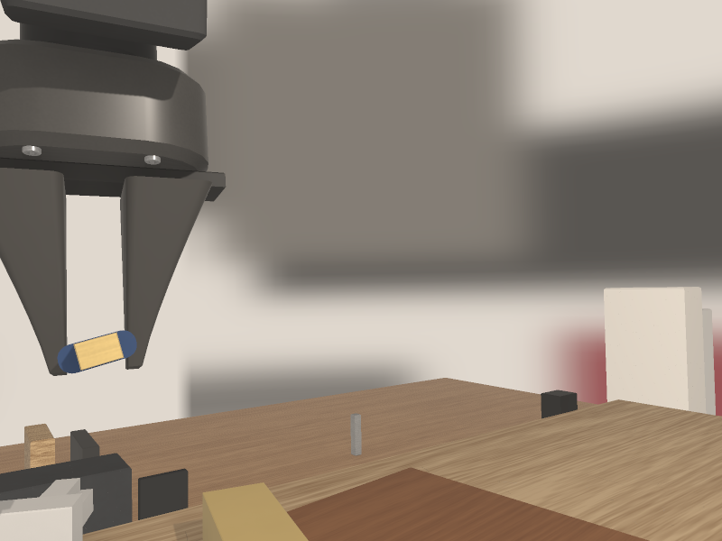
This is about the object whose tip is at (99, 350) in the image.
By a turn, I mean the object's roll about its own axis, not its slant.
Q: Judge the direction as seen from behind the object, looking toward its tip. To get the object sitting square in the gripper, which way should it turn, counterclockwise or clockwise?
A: Counterclockwise
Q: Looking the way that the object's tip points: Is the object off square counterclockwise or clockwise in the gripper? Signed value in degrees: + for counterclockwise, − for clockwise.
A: -13.3
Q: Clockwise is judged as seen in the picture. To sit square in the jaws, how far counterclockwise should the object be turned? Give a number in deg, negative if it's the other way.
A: -13.3
